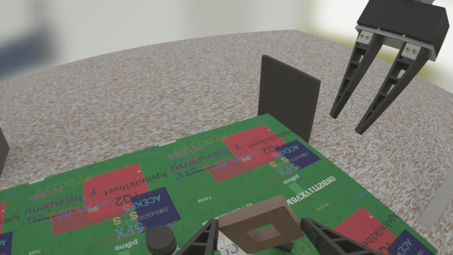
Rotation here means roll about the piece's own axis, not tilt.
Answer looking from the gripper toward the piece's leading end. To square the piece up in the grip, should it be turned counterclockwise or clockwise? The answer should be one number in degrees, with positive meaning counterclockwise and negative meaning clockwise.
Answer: -30
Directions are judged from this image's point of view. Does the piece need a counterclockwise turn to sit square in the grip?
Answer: no
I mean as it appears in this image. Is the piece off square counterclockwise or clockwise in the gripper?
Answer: counterclockwise
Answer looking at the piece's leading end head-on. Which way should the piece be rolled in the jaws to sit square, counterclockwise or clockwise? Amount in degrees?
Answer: 30° counterclockwise
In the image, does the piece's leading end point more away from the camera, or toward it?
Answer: away
